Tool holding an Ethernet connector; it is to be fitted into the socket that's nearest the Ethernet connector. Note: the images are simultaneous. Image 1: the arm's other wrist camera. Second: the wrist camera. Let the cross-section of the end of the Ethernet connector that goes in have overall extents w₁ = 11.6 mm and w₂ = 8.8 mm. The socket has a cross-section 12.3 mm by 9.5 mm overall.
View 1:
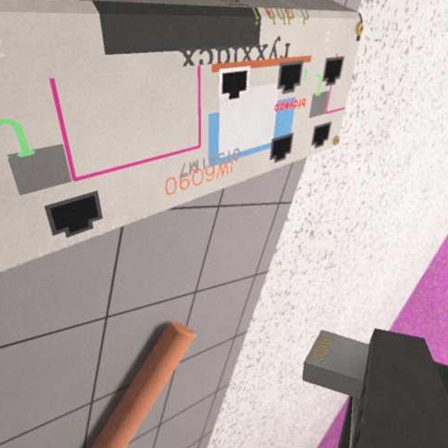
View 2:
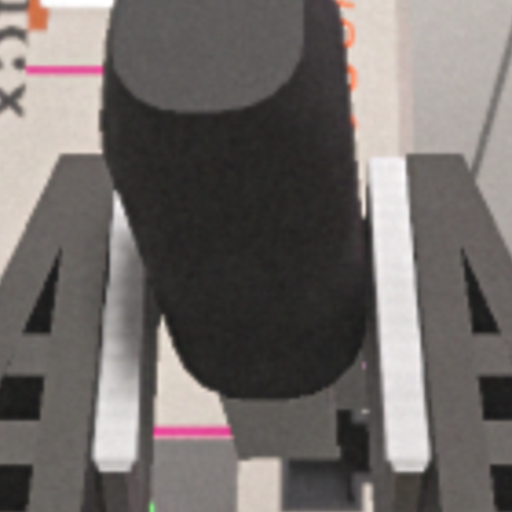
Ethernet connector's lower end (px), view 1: [311, 354]
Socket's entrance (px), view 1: [75, 212]
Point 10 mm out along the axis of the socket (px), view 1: [100, 229]
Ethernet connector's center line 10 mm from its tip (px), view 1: [350, 366]
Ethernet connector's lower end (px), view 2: [288, 377]
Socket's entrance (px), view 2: [321, 447]
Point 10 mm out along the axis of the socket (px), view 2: [324, 442]
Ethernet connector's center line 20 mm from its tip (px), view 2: [262, 255]
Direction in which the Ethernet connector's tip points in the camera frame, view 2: [0.09, 0.54, 0.84]
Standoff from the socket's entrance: 82.5 mm
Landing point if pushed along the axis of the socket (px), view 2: [277, 442]
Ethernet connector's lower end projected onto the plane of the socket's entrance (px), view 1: [73, 196]
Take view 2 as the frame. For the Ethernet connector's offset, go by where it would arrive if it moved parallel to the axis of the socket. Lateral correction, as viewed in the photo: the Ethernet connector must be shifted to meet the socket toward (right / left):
Right
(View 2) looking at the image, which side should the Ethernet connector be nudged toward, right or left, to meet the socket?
right
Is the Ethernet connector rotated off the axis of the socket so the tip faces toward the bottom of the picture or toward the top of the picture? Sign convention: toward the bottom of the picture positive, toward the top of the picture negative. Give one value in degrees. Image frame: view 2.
15.5
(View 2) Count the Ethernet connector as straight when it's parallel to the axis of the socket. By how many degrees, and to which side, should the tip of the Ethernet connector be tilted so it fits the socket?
5.3° to the left
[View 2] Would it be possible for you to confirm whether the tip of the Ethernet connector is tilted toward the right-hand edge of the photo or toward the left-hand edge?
It is tilted toward the right-hand edge.
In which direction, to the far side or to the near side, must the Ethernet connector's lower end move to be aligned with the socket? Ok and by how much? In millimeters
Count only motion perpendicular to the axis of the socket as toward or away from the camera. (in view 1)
3.7 mm to the far side
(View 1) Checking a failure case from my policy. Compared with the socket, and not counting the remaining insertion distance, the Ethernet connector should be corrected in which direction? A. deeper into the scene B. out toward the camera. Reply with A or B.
A
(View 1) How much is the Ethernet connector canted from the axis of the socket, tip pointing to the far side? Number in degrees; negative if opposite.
-5.1
